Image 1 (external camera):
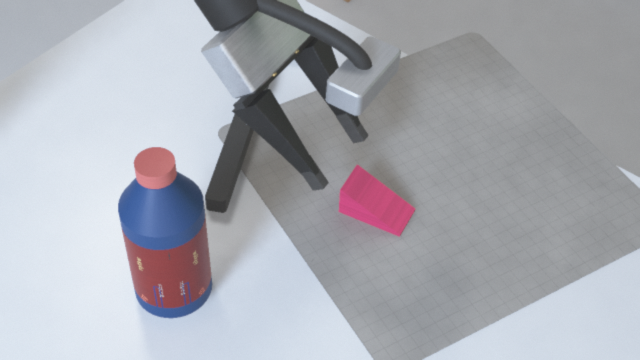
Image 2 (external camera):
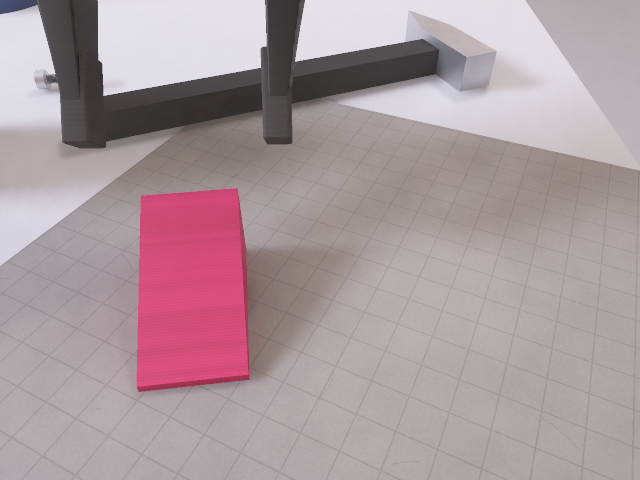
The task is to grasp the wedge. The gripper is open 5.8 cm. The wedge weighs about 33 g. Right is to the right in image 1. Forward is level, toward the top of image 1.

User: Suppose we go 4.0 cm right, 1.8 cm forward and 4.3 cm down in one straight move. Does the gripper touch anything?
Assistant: Yes
